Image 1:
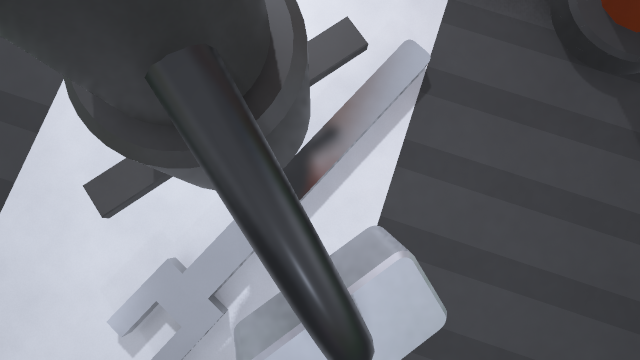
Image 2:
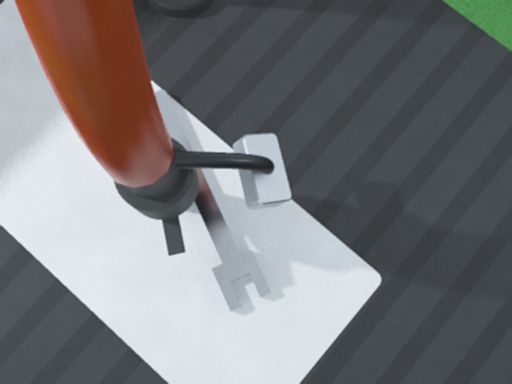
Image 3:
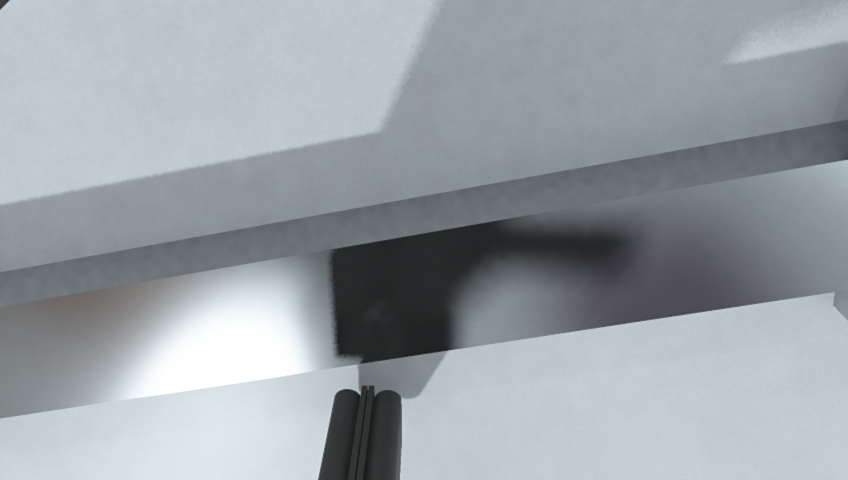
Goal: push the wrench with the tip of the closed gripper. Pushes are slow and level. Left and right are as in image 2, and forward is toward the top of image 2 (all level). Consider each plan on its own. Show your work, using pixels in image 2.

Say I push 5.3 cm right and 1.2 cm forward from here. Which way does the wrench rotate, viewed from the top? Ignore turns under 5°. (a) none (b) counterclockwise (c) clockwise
Center of mass: [206, 203]
Path: [176, 201] to [225, 190]
Looking along the push, its line passes 1.0 cm left of the center of mass.
Pushing on the left turns it clockwise.
Answer: c

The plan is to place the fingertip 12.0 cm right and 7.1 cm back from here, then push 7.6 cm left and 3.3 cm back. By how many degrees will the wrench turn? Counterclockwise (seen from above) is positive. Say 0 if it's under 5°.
Center of mass: [206, 203]
Path: [287, 267] to [215, 299]
Looking along the push, its line passes 9.7 cm left of the center of mass.
Pushing on the left turns it clockwise.
Answer: -22

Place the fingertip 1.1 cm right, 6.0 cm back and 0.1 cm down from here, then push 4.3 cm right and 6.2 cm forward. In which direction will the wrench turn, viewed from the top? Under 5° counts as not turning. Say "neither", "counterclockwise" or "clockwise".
Center of mass: [206, 203]
Path: [185, 256] to [225, 199]
Looking along the push, its line passes 1.4 cm right of the center of mass.
Pushing on the right turns it counterclockwise.
Answer: counterclockwise

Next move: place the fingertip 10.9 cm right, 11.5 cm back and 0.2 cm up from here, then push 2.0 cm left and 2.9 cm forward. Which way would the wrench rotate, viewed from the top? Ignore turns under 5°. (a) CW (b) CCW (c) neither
Center of mass: [206, 203]
Path: [277, 310] to [258, 282]
Looking along the push, its line passes 0.1 cm left of the center of mass.
That leaves almost no lever to turn it.
Answer: c

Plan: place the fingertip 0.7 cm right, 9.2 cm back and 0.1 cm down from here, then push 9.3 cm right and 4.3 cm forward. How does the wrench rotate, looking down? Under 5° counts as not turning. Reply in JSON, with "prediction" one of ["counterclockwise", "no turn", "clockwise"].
Center of mass: [206, 203]
Path: [180, 287] to [269, 246]
Looking along the push, its line passes 7.0 cm right of the center of mass.
Pushing on the right turns it counterclockwise.
Answer: {"prediction": "counterclockwise"}
